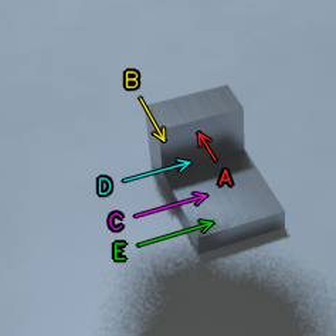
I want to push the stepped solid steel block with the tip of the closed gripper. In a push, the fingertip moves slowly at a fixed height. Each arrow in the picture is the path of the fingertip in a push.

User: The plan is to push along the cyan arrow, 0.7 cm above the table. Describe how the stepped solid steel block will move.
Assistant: It slides, and turns clockwise by about 25° (seen from above).
